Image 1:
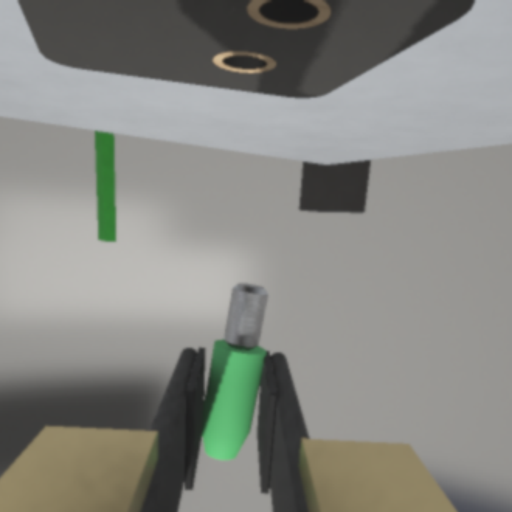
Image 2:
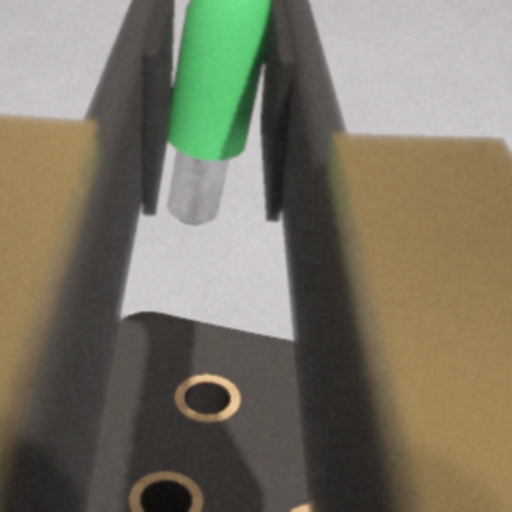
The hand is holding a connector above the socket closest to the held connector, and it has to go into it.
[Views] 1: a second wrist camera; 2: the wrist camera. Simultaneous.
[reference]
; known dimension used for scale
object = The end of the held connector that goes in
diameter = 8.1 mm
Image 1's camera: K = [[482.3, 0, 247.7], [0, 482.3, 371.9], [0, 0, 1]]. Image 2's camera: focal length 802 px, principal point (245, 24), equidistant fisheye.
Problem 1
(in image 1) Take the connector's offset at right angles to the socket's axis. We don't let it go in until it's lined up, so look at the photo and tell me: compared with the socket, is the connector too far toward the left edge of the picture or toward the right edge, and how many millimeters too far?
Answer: Toward the right edge, 4 mm
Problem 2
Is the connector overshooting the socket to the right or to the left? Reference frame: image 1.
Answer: right
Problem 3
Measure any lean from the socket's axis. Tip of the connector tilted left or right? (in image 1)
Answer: Right
